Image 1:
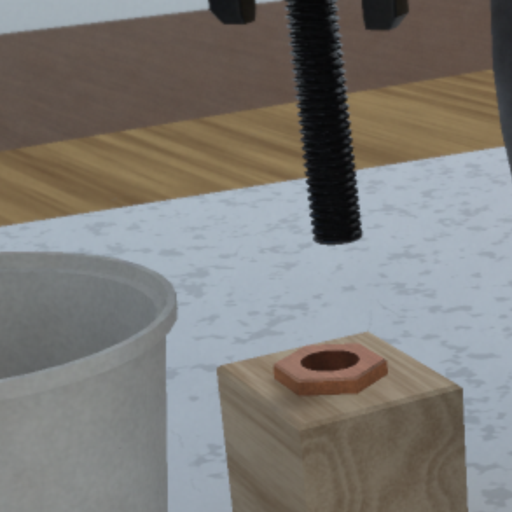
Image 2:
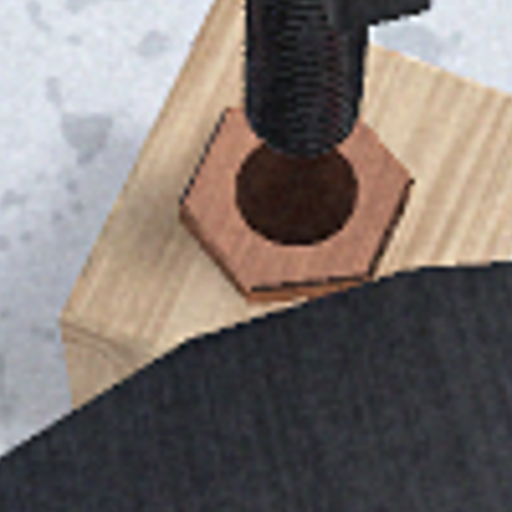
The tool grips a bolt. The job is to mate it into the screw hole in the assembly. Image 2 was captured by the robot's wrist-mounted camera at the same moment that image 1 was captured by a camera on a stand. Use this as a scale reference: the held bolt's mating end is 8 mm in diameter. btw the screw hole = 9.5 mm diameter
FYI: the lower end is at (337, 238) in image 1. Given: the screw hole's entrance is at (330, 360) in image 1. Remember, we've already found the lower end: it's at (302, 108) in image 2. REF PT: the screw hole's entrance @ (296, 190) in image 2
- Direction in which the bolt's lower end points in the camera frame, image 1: [0.05, 0.92, 0.40]
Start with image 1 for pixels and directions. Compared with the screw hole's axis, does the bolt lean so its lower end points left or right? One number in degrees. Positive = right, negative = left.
2
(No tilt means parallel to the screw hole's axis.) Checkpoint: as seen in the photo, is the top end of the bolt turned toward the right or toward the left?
left
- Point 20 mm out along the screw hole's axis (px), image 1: (320, 240)
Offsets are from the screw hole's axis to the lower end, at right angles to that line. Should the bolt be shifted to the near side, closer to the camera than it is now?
No
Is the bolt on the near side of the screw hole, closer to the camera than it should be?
Yes
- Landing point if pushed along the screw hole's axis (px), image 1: (347, 365)
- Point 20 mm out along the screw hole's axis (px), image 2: (305, 64)
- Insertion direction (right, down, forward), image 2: [0.06, 0.34, 0.94]
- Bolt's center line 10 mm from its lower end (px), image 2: (306, 29)
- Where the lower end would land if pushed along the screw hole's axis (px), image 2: (292, 236)
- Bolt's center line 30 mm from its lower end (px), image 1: (315, 39)
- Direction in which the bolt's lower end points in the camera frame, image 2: [0.07, 0.38, 0.92]
